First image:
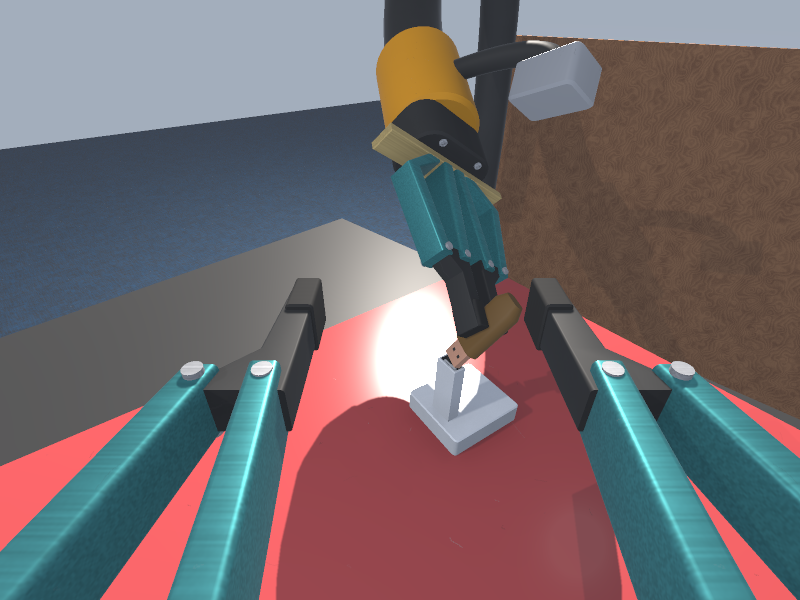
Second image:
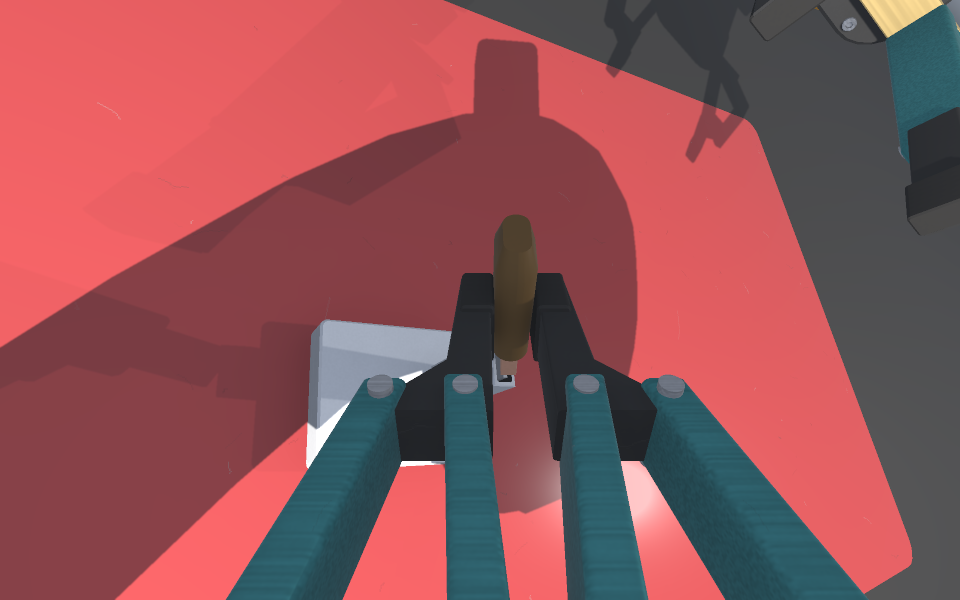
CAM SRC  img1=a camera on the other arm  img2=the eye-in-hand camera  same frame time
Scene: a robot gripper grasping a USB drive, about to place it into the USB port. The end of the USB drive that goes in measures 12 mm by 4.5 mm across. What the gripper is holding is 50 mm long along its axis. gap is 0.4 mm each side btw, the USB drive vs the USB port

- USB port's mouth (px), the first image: (451, 362)
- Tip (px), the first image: (452, 359)
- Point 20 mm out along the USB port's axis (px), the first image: (454, 335)
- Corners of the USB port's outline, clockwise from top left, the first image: (440, 357), (447, 354), (462, 367), (455, 371)
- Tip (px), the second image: (507, 357)
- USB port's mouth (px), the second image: (502, 360)
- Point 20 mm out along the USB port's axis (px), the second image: (544, 342)
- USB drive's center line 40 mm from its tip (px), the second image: (514, 263)
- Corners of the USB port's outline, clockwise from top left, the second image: (493, 339), (508, 340), (512, 382), (497, 381)
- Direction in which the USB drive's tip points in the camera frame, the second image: [0.00, 0.63, 0.77]
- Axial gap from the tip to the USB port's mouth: 3 mm
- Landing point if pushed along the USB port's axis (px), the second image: (502, 359)
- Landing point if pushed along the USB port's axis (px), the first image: (451, 362)
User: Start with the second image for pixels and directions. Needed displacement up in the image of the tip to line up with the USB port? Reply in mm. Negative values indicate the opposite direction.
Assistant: 0
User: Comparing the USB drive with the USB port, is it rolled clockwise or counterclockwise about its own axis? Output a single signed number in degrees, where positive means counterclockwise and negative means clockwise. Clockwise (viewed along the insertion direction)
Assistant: -10
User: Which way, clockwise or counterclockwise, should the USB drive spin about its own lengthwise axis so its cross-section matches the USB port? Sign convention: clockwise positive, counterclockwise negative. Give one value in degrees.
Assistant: -10
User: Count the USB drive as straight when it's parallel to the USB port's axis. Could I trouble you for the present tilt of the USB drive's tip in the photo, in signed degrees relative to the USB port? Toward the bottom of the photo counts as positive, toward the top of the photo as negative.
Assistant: +29°
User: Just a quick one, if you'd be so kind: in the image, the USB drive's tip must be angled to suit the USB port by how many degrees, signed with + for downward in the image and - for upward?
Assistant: -29°
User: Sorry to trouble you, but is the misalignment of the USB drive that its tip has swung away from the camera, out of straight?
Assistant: Yes
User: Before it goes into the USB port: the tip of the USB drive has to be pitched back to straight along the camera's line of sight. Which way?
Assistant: Toward the lens
